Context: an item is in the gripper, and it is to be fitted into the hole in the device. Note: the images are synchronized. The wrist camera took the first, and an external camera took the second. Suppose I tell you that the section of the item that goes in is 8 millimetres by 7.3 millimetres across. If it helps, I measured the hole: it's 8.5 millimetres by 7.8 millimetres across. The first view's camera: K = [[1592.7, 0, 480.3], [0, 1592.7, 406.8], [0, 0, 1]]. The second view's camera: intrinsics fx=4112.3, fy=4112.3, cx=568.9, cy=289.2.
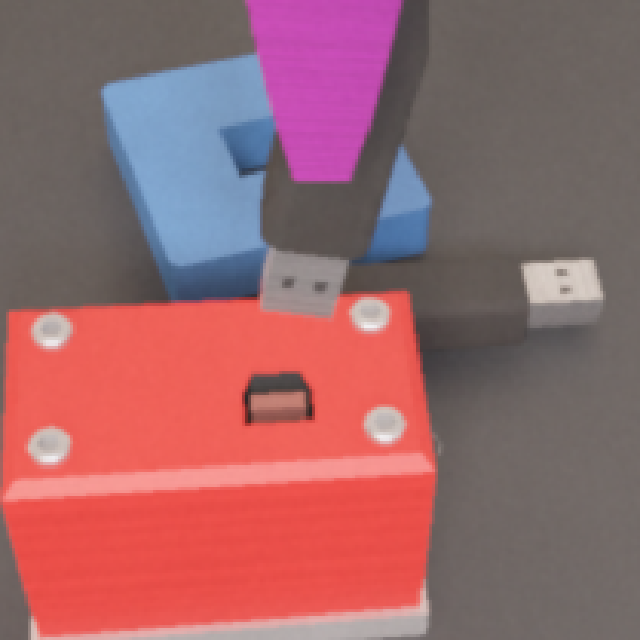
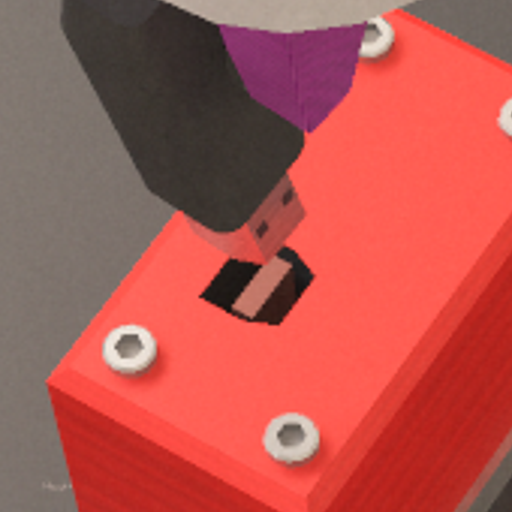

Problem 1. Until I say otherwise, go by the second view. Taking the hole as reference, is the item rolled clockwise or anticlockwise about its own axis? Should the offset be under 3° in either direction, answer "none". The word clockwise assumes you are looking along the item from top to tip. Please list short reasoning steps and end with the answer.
Across its tip, its midline runs from (226, 255) to (282, 183)
Matched to the hole, that would run from (229, 257) to (279, 181)
So it's rolled about 5° clockwise
Answer: clockwise

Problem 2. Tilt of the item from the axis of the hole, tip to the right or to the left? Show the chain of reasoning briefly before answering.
Tip at (254, 219)
30 mm back along its center line: (178, 63)
If it were straight, that would be at (225, 23)
The difference has a component of 52.7 px to the left
At about 12.71 px/mm, that's 52.7 / 12.71 = 4.1 mm
Its top leans asin(4.1 / 30) = 8° that way, so its tip points to the right
Answer: right

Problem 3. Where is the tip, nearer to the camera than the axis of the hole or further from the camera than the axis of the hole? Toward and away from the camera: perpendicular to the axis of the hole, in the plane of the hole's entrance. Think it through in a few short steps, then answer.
The second view: tip at (254, 219), hole at (261, 281)
The first view: tip at (296, 291), hole at (278, 396)
Let g be the gap along the axis, d the offset away from the second view's camera, and s the offset to the right in the second view
s ≈ 0.2 mm
In the second view it looks 5.3 mm out along the axis: 0.51 g + 0.86 d = 5.3
In the first view it looks 11.9 mm out along the axis: 0.61 g - 0.55 d + 0.57 s = 11.9
Solving: g = 16.2 mm, d = -3.5 mm
Answer: nearer

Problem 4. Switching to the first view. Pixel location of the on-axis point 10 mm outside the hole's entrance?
(276, 343)

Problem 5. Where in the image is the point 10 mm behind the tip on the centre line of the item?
(311, 233)

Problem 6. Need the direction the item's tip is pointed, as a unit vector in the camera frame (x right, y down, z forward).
[-0.25, 0.57, 0.78]

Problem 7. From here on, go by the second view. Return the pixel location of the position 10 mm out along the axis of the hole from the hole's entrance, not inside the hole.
(252, 223)

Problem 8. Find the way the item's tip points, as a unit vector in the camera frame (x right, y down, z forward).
[0.13, 0.39, 0.91]

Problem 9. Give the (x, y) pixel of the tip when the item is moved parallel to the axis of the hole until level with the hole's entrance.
(268, 313)

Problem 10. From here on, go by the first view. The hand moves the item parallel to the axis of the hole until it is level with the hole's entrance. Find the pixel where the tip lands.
(297, 380)

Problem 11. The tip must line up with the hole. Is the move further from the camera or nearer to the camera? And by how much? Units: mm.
2.5 mm nearer
